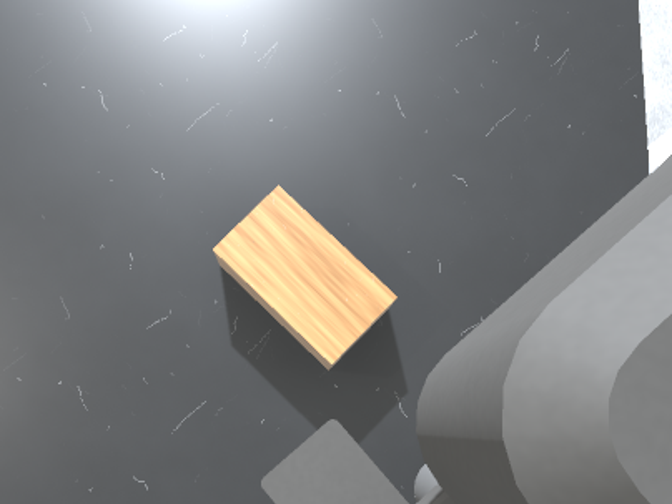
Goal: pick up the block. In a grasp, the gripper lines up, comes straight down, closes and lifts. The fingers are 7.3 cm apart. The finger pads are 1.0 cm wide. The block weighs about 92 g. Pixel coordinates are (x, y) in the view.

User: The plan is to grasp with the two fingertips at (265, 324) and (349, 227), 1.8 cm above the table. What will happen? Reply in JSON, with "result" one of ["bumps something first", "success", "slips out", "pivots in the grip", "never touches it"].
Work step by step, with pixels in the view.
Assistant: Way in: clear.
The fingers overlap it by 1.6 cm from their tips.
Width at the pads: 5.0 cm
Once gripped, the pads press on it head-on.
Weight: about 92 g
Center of mass: (304, 280), 0.1 cm horizontally from the middle of where it's gripped
The pads can hold that.
Answer: {"result": "success"}
